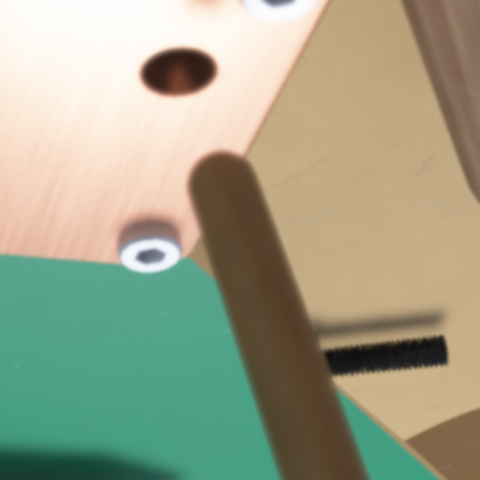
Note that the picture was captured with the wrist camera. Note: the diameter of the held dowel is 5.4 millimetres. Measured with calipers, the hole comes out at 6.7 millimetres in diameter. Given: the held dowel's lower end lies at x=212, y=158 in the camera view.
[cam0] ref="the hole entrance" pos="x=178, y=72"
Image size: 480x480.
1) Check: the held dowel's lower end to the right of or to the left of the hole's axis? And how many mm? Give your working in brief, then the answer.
Tip at x=212, y=158, hole at x=178, y=72
Gap along the axis ≈ 9.5 mm
Pushed straight in, it lands at x=201, y=63
Its miss has a component of 23.3 px to the right
Scale that way ≈ 12.27 px/mm
Offset = 23.3 / 12.27 = 1.9 mm
Final answer: Right, 1.9 mm
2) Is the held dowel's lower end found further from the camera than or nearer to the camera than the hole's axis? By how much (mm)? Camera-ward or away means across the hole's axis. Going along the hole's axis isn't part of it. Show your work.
Tip at x=212, y=158, hole at x=178, y=72
Gap along the axis ≈ 9.5 mm
Pushed straight in, it lands at x=201, y=63
Its miss has a component of 6.1 px nearer to the camera
Scale that way ≈ 7.85 px/mm
Offset = 6.1 / 7.85 = 0.8 mm
Final answer: Nearer, 0.8 mm
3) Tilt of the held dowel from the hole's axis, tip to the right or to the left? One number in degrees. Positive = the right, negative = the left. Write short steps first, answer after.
Tip at x=212, y=158
20 mm back along its center line: x=294, y=392
If it were straight, that would be at x=242, y=402
The difference has a component of 52.8 px to the right
At about 15.09 px/mm, that's 52.8 / 15.09 = 3.5 mm
Its back end leans asin(3.5 / 20) = 10° that way, so its tip points to the left
Final answer: -10
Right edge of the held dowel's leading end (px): x=228, y=154
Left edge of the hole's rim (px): x=138, y=76
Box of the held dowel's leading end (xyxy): [197, 148, 228, 168]
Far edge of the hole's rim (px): x=181, y=97
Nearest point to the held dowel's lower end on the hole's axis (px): x=188, y=166
